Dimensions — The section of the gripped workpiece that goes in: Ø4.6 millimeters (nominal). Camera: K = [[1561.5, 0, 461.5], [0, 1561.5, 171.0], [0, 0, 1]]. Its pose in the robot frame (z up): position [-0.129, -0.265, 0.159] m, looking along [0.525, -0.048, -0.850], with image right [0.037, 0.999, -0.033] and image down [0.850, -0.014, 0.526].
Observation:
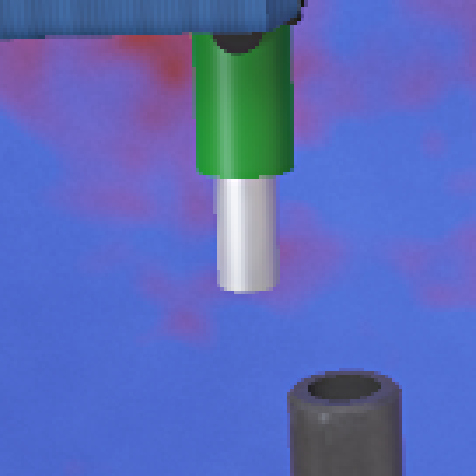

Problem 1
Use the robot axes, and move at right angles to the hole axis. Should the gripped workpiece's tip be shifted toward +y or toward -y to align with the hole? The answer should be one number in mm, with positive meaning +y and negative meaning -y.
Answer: 8
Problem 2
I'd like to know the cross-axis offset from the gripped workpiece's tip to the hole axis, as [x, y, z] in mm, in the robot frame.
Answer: [-2.4, 7.9, 7.0]
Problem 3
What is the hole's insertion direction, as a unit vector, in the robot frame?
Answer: [0.94, 0.00, 0.33]
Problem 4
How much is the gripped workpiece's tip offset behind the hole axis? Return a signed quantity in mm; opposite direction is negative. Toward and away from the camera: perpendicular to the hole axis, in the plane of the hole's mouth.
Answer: 9
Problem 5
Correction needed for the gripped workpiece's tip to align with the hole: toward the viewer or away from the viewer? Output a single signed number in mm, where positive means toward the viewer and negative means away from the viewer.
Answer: 9
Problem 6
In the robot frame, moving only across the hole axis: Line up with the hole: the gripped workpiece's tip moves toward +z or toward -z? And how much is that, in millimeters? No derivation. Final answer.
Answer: +z, 7 mm
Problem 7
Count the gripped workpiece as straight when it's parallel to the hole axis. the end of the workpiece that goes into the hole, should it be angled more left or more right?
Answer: right
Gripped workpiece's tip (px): (249, 284)
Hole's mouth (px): (344, 387)
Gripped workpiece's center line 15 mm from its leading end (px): (243, 87)
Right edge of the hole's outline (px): (381, 384)
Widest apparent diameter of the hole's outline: 73 px
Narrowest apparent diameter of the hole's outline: 25 px
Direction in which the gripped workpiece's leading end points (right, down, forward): [0.00, 0.98, 0.19]
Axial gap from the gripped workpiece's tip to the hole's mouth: 6 mm
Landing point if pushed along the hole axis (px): (253, 353)
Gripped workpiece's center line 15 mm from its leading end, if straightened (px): (238, 87)
